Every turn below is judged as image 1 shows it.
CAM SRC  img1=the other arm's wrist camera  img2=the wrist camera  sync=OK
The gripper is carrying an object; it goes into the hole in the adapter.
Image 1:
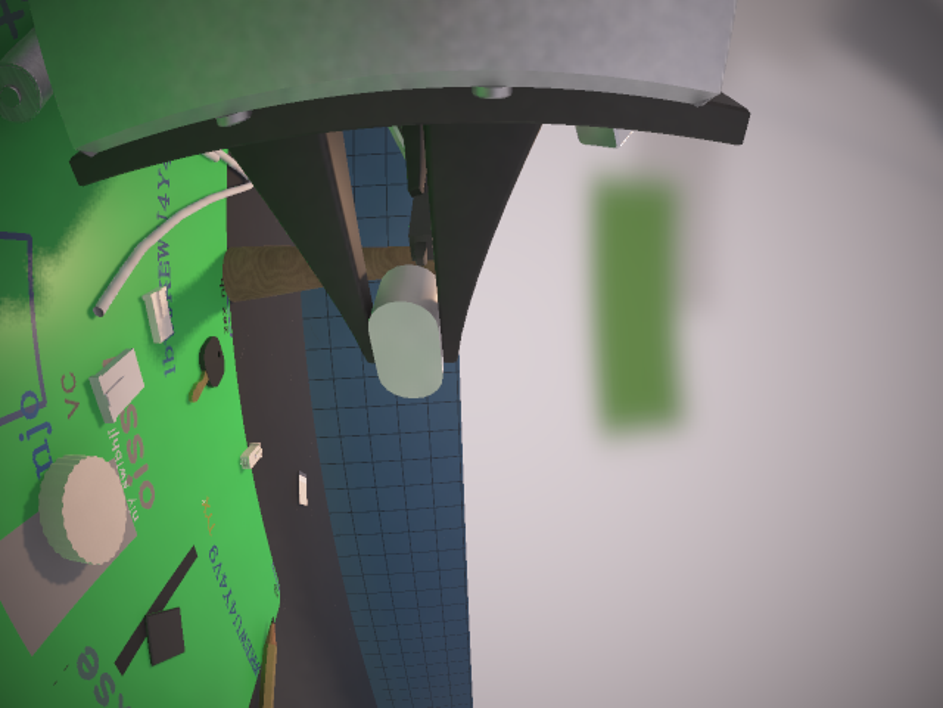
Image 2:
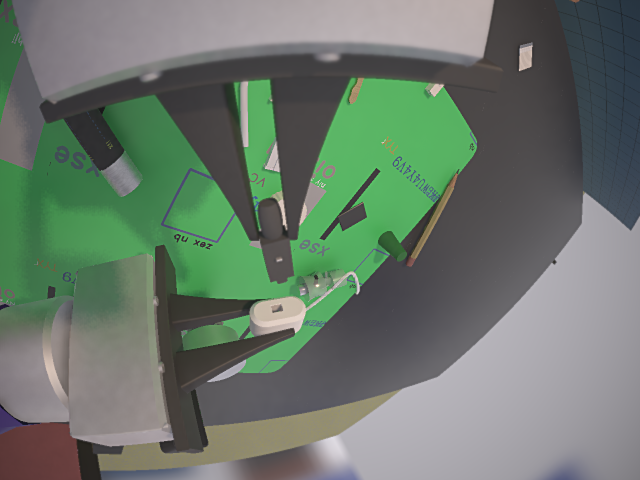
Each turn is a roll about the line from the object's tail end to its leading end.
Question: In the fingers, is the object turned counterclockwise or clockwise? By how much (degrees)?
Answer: 18 deg clockwise

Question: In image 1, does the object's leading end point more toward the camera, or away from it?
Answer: toward

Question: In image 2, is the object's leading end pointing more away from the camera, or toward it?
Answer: away
